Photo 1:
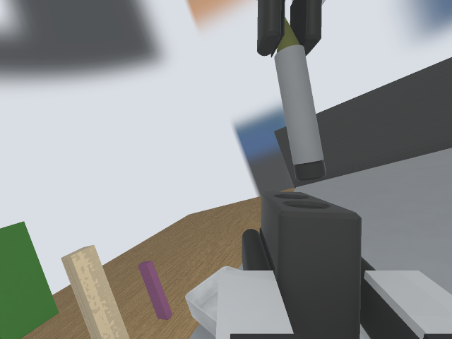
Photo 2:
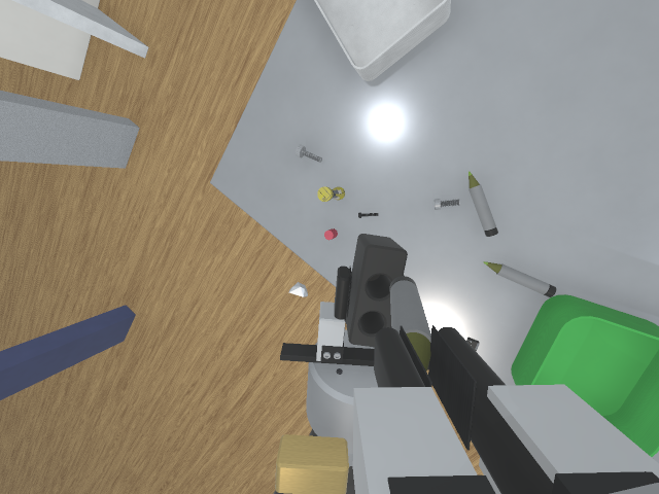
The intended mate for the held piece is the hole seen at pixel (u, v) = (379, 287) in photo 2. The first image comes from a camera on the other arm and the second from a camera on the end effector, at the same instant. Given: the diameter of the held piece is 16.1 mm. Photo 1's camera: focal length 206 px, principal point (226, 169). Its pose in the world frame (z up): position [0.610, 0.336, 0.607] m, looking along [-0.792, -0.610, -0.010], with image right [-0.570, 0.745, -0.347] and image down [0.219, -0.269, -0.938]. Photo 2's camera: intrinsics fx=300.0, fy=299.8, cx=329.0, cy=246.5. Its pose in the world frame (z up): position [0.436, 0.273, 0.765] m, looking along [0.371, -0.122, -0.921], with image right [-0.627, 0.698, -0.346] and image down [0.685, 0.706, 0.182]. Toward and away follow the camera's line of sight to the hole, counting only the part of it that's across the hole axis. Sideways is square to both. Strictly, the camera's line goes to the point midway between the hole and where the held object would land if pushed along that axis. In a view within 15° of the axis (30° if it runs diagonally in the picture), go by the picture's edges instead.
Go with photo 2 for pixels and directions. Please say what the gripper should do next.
Tilt the held piece's rear end 11° right, pivoting on its leading end. Move the held piece 13 mm left and 3 mm toward the bottom of the picture. Then guide it straight in.
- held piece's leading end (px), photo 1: (310, 178)
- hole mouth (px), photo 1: (290, 196)
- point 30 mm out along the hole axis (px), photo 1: (291, 140)
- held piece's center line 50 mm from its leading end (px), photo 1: (295, 89)
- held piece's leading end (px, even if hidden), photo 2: (403, 288)
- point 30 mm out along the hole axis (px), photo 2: (389, 305)
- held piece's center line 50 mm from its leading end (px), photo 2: (409, 325)
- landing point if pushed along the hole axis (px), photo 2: (399, 282)
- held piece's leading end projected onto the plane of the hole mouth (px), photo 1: (310, 195)
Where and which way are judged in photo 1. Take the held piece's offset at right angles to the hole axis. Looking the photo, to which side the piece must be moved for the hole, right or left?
Left
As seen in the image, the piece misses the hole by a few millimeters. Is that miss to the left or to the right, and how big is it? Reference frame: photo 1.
To the right, 10 mm
